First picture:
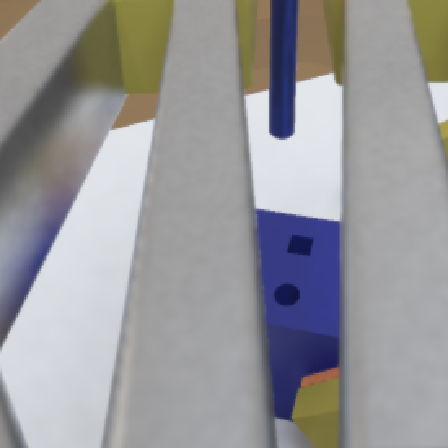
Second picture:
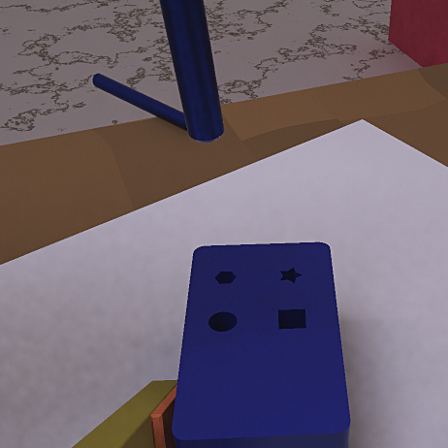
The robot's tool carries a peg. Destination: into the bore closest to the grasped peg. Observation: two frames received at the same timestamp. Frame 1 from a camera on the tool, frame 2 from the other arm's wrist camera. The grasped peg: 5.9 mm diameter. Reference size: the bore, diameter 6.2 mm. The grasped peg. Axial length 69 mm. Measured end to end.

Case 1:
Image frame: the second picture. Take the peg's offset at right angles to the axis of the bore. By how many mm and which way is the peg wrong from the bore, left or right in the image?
2.3 mm right

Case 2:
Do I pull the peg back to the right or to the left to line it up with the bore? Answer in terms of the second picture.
left

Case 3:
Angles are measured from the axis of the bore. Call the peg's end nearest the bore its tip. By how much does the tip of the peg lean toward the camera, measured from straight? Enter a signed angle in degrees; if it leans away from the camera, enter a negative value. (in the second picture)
-3.7°

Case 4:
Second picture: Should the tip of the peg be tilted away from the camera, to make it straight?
No

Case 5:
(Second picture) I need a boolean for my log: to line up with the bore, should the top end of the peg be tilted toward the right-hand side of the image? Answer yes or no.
yes

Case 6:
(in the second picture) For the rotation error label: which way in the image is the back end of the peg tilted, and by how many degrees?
Left, 2.4°
